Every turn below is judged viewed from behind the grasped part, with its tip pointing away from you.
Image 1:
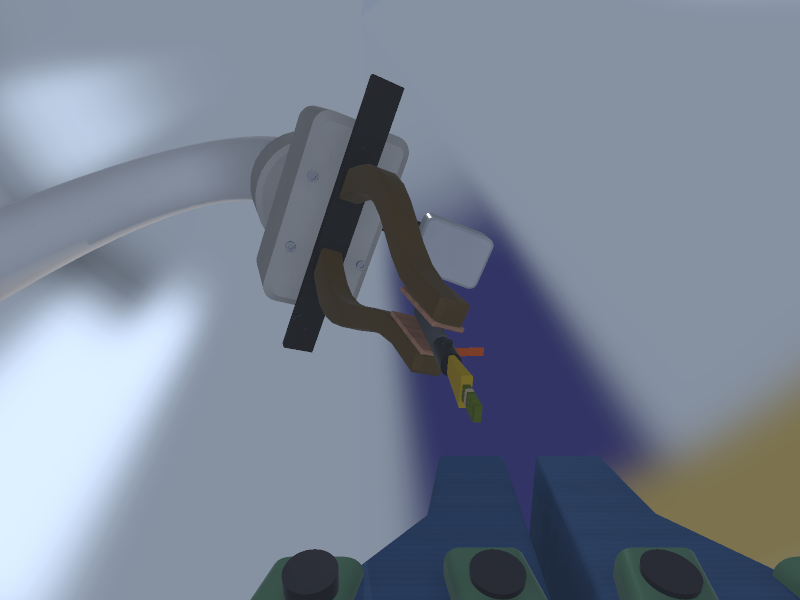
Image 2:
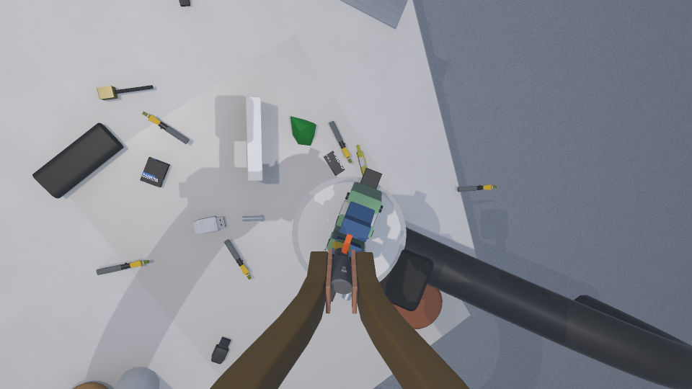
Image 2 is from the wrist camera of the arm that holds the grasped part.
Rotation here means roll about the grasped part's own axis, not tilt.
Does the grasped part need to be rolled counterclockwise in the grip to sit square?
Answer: yes
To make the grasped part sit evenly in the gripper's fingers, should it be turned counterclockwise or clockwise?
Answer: counterclockwise
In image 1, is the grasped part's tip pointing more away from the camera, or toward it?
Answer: toward
